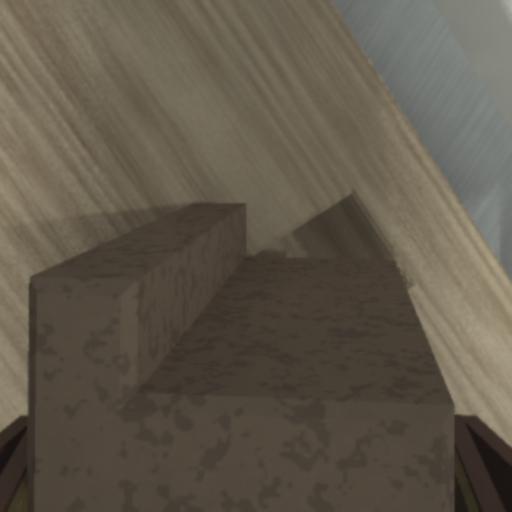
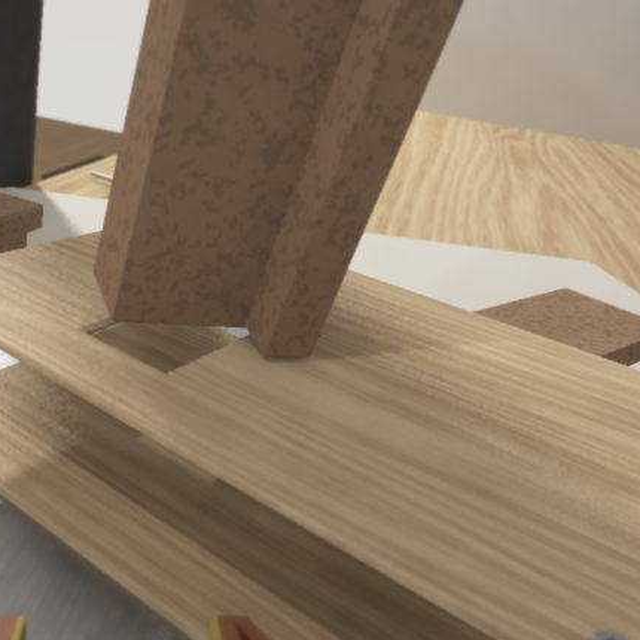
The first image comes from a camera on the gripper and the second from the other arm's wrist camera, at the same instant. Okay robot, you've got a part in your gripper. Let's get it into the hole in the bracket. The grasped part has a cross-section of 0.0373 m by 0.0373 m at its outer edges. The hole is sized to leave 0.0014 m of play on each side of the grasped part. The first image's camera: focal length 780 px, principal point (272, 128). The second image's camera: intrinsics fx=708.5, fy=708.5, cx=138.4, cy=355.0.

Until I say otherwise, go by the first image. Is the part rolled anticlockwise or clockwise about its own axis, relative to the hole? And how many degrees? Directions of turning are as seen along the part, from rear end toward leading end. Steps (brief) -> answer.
Across its leading end, its midline runs from (200, 300) to (387, 306)
Matched to the hole, that would run from (215, 352) to (372, 253)
So it's rolled about 33° clockwise
Final answer: clockwise, 33°
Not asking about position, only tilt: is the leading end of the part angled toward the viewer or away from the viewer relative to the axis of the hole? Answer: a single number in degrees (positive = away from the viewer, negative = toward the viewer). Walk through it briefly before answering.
If it were straight, the part would be seen about 20° from end-on
It's seen about 13° from end-on
Its rear end leans 20 - 13 = 7° toward the viewer, so its leading end points away from the viewer
Final answer: 7
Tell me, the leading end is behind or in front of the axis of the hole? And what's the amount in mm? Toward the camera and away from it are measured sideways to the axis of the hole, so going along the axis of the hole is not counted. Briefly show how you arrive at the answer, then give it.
The first image: leading end at (293, 303), hole at (291, 294)
The second image: leading end at (188, 305), hole at (188, 322)
Let g be the gap along the axis, d the offset away from the first image's camera, and s the offset to the right in the first image
s ≈ 0.3 mm
In the first image it looks 1.7 mm out along the axis: 0.33 g + 0.94 d = 1.7
In the second image it looks 3.5 mm out along the axis: 0.91 g + 0.37 d - 0.16 s = 3.5
Solving: g = 3.7 mm, d = 0.5 mm
Final answer: behind, 0.5 mm
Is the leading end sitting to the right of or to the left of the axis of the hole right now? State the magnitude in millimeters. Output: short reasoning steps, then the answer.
Leading end at (293, 303), hole at (291, 294)
Gap along the axis ≈ 3.7 mm
Pushed straight in, it lands at (293, 296)
Its miss has a component of 1.3 px to the right
Scale that way ≈ 5.23 px/mm
Offset = 1.3 / 5.23 = 0.2 mm
Final answer: right, 0.2 mm
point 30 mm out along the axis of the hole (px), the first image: (291, 361)
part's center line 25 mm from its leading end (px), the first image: (282, 338)
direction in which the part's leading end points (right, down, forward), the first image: [0.09, 0.01, 1.00]
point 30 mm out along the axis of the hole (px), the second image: (212, 177)
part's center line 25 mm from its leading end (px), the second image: (223, 190)
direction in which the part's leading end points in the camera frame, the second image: [-0.22, 0.81, 0.55]
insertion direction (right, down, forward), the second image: [-0.12, 0.88, 0.46]
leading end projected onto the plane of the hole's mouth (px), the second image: (186, 321)
